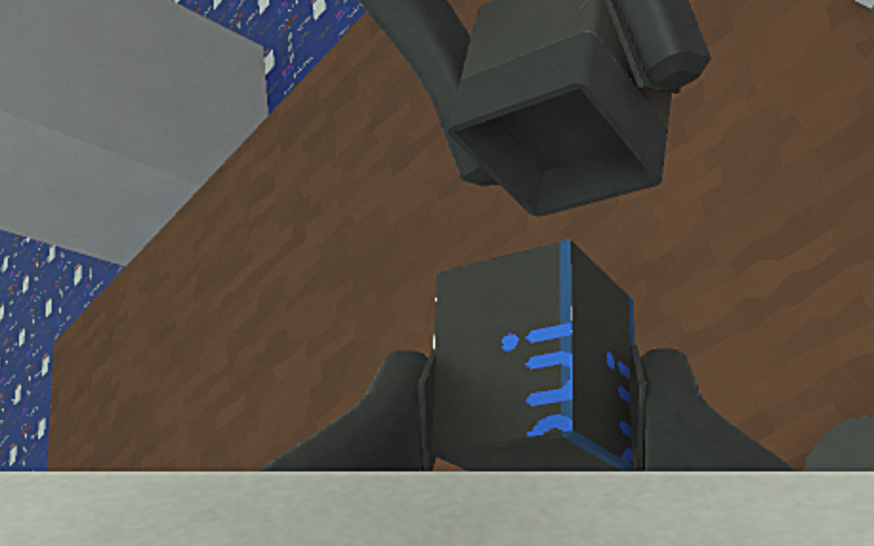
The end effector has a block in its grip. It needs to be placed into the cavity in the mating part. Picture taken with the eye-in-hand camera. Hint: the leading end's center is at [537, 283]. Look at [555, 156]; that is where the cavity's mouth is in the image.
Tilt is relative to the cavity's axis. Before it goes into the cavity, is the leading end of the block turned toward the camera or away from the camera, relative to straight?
toward

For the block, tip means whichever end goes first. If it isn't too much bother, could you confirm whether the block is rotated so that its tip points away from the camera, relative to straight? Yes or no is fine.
No

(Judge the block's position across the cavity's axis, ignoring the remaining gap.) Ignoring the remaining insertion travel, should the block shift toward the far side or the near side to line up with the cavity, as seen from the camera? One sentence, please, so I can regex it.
It should shift toward the near side.

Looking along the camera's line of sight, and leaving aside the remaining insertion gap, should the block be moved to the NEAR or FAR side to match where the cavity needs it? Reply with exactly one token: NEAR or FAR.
NEAR

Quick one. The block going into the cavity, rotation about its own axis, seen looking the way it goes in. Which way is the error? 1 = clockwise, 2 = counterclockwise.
1

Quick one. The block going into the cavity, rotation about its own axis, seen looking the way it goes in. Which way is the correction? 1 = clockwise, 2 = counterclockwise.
2

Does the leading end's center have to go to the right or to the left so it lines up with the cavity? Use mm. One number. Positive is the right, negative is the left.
-0.6

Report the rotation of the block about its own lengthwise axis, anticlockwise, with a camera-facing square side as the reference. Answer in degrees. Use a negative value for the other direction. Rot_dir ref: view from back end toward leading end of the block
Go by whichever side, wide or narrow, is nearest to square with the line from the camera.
+28

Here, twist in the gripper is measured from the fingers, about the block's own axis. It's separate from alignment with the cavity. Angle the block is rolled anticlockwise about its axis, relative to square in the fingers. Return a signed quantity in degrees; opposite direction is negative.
+26

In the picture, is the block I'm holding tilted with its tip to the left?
Yes

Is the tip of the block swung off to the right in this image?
No.
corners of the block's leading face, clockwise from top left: [442, 270], [568, 238], [628, 295], [511, 320]
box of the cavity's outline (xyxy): [454, 88, 655, 213]
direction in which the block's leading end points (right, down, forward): [0.01, -0.93, 0.37]
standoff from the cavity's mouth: 23.4 mm
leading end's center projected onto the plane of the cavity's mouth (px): [558, 165]
